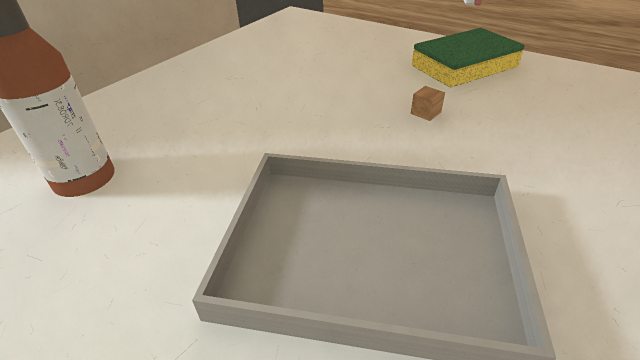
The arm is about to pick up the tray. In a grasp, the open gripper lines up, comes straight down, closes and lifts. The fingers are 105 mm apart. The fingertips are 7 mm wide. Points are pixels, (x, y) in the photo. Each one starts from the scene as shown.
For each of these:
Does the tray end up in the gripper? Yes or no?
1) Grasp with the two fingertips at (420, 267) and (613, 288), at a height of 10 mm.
Yes
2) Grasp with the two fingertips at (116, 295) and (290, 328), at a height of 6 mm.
No
